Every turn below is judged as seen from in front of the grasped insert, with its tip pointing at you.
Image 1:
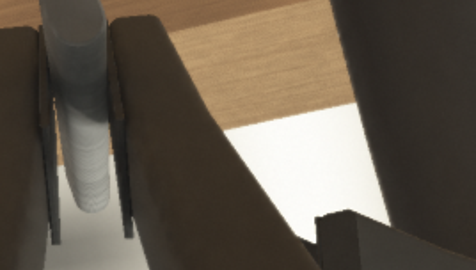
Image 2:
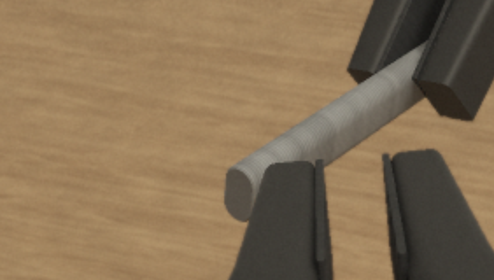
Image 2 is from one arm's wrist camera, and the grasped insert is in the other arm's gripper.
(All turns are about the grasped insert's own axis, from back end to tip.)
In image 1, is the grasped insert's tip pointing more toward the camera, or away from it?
Away
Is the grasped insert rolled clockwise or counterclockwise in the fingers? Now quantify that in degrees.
Clockwise, 14°
